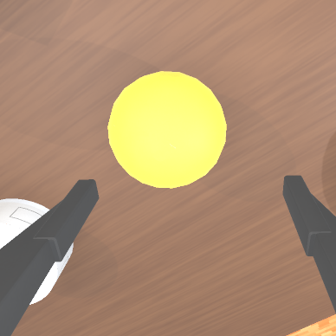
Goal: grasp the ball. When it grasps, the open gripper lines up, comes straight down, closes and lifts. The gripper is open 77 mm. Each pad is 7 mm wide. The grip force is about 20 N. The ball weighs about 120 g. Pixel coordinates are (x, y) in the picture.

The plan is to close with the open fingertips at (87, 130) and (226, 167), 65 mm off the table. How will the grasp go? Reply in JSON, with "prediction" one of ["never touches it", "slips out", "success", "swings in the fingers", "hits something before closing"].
{"prediction": "slips out"}
